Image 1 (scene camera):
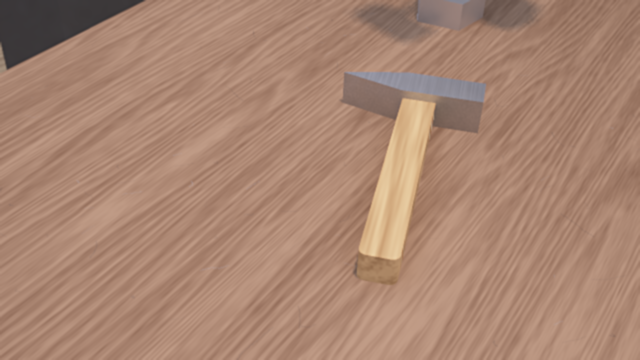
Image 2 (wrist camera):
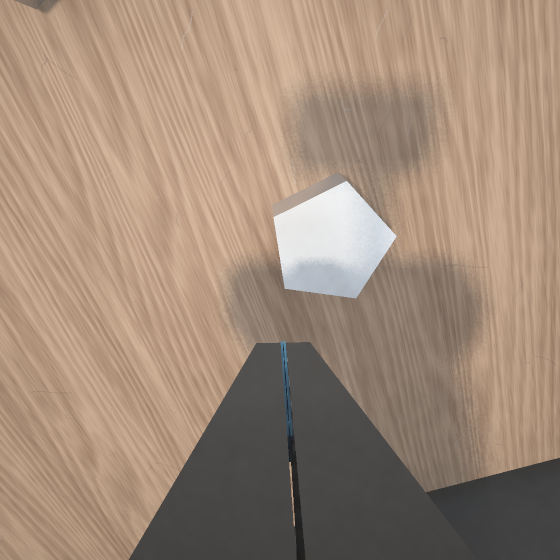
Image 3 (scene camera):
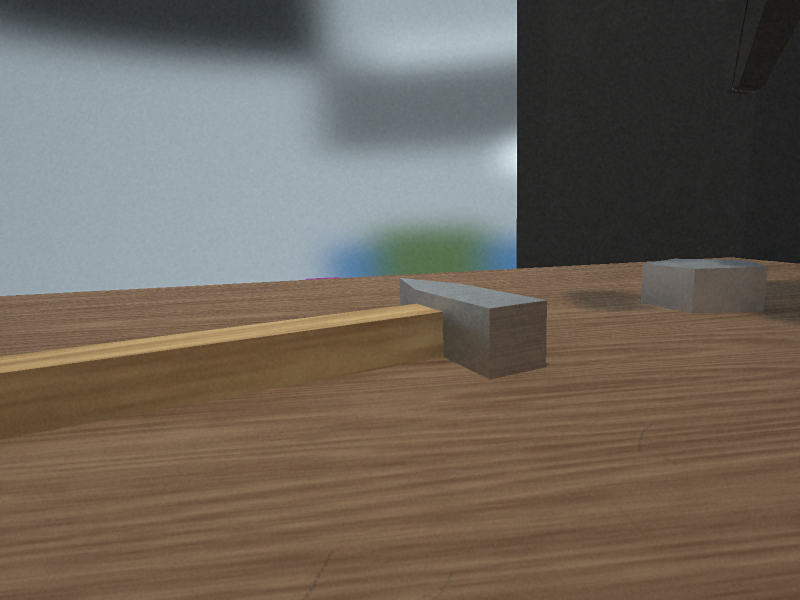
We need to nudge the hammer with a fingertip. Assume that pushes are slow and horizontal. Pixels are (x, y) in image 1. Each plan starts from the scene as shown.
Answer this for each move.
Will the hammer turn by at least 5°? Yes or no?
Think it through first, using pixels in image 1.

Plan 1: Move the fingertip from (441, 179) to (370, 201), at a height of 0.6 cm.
Center of mass: (423, 107)
Looking along the push, its line passes 7.2 cm left of the center of mass.
Pushing on the left turns it clockwise.
Answer: Yes

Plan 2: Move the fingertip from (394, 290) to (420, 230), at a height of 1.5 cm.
Center of mass: (423, 107)
Looking along the push, its line passes 3.5 cm right of the center of mass.
The fingertip meets that side 57° from head-on, so it slides along it, and the force ends up near the center of mass.
Answer: No
